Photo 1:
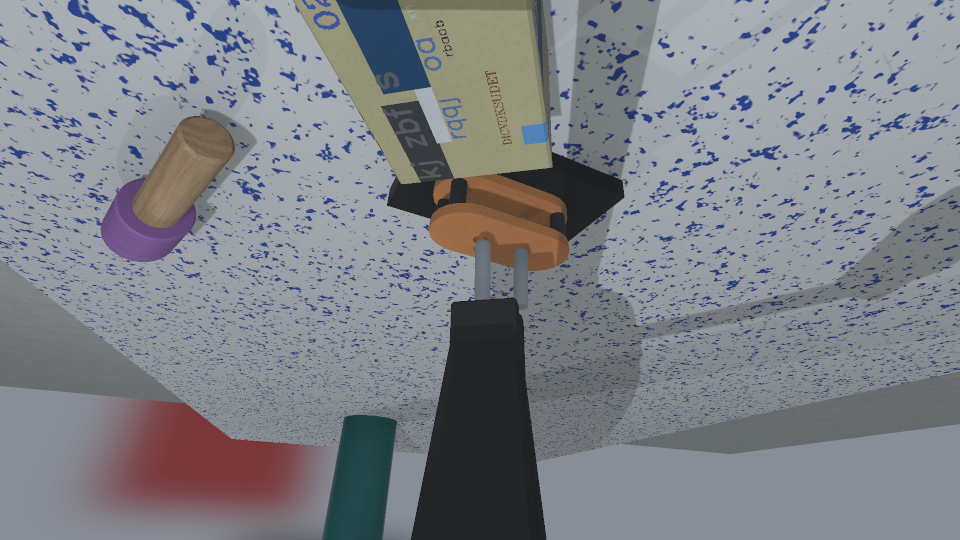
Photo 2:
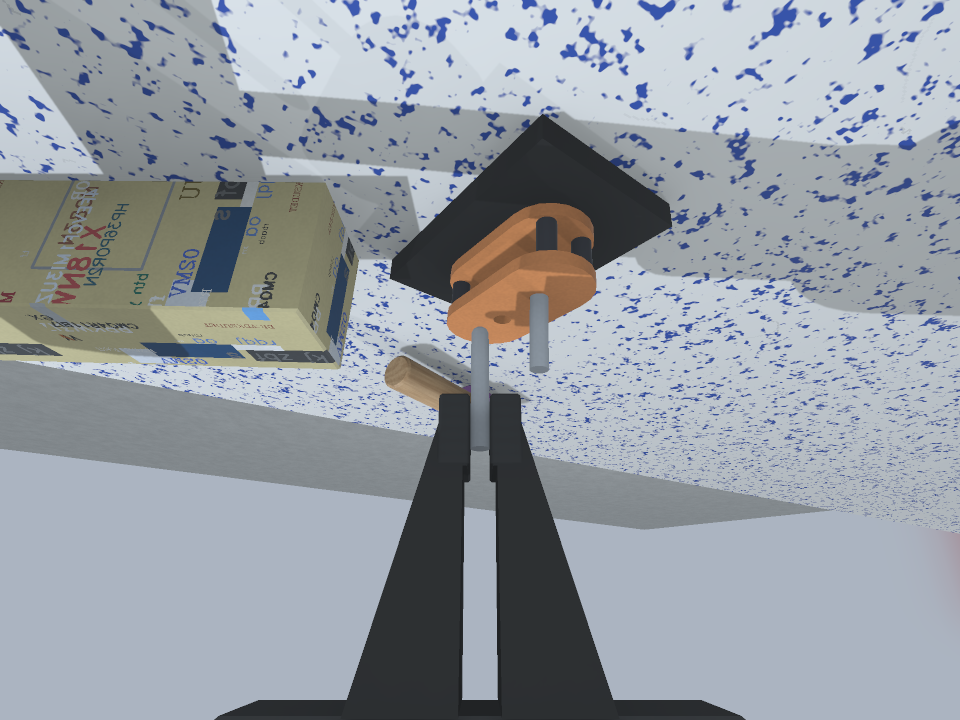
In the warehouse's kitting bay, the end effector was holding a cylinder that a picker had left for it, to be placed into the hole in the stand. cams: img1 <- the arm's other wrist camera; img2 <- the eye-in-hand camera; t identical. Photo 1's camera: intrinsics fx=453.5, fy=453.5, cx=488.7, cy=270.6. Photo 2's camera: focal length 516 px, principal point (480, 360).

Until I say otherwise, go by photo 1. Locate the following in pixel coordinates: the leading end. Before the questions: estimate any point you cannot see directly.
(482, 240)

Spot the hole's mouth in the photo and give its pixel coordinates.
(480, 240)

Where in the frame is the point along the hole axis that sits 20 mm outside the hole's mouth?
(477, 299)

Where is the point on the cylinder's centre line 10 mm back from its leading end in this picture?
(482, 270)

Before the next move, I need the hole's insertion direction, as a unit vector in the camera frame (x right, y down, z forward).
[0.04, -0.88, 0.47]

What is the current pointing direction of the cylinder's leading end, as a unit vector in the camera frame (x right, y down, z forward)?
[0.00, -0.90, 0.44]

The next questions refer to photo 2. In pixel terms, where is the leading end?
(480, 327)

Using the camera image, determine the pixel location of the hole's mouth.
(502, 319)

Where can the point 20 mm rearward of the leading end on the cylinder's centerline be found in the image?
(480, 399)

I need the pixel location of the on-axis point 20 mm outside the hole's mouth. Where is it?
(500, 389)

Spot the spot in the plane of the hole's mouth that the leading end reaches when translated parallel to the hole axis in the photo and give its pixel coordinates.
(480, 315)

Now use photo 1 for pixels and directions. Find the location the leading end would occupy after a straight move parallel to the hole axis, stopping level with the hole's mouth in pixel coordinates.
(483, 229)

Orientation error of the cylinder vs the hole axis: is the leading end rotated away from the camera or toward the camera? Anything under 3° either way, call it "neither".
neither

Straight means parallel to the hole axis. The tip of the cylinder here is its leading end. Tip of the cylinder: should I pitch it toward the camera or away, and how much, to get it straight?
Away, 2°

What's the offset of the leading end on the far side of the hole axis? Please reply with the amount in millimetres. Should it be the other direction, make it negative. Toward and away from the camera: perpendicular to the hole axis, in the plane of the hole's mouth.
-6

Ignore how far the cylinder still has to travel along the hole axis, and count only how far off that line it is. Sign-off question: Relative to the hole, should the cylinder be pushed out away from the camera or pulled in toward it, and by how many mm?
Out away from the camera, 6 mm

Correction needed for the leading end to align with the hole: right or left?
Left

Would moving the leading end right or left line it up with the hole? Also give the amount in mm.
1 mm left

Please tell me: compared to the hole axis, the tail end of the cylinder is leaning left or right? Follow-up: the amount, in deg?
2° right
